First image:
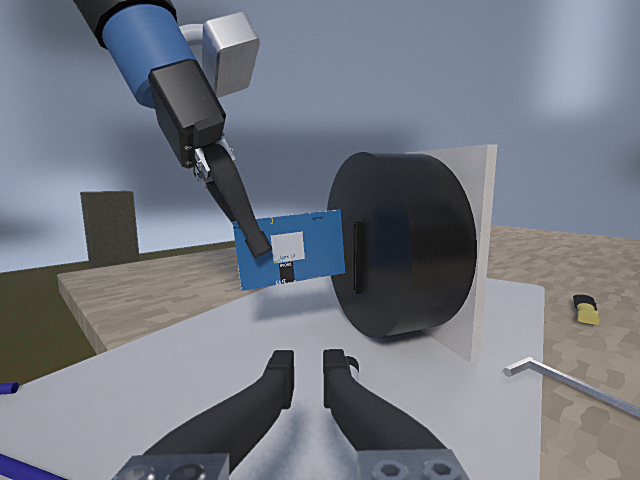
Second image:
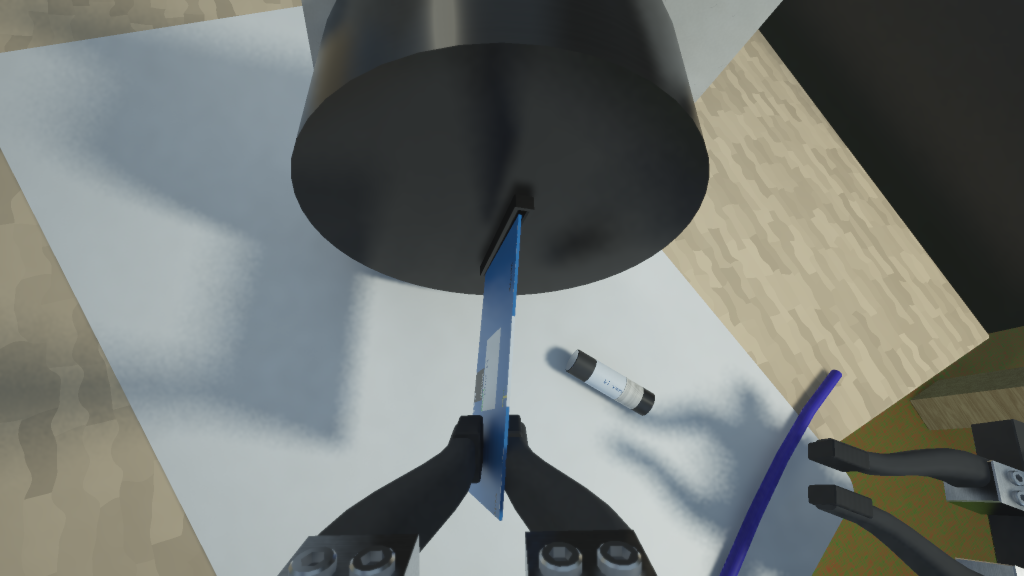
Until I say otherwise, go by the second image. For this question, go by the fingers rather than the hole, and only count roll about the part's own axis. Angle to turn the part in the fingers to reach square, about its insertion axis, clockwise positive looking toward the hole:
-14°
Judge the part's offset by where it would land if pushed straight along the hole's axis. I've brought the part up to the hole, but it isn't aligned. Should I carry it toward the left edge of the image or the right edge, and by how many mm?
The right edge, 1.0 mm
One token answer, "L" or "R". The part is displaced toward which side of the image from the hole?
L
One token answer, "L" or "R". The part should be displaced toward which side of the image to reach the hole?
R
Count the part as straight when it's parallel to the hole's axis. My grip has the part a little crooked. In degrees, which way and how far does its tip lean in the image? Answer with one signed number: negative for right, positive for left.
-4°
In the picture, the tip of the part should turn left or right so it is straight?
left
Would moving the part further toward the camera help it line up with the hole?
No
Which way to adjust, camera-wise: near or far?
Far.
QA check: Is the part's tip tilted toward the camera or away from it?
The tip is tilted 3° toward the camera.
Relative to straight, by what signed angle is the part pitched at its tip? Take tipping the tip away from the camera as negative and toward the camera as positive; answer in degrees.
+3°
